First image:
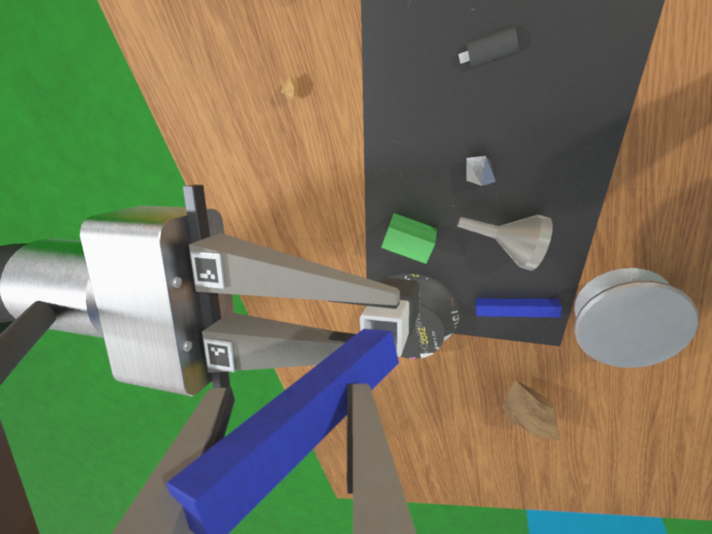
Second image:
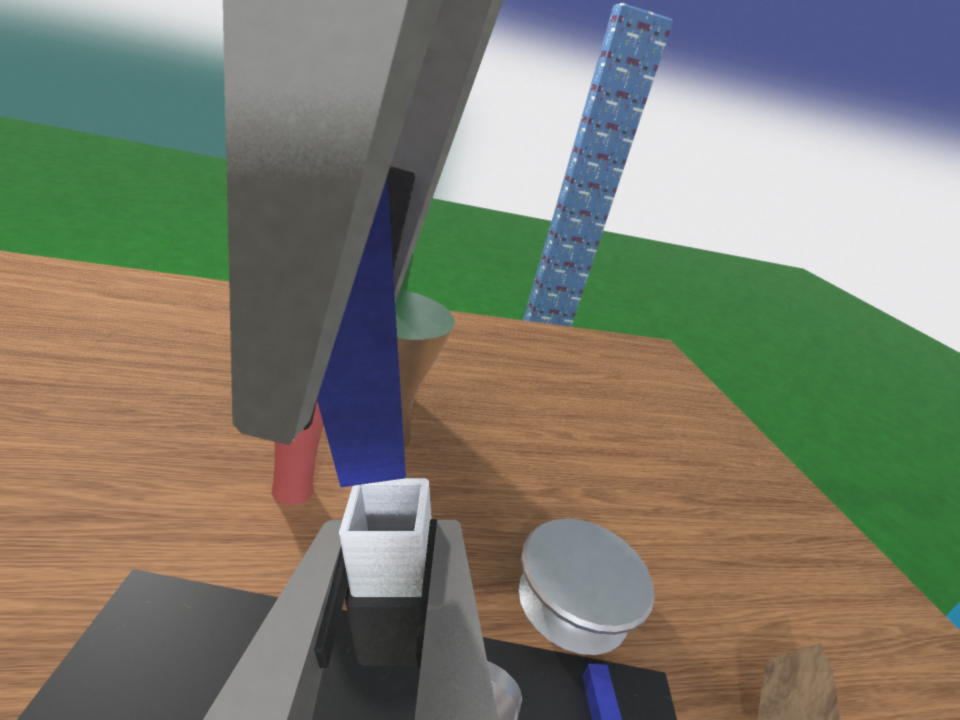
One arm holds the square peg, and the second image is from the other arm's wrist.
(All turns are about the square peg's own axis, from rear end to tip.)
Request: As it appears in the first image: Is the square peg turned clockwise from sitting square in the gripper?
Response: No
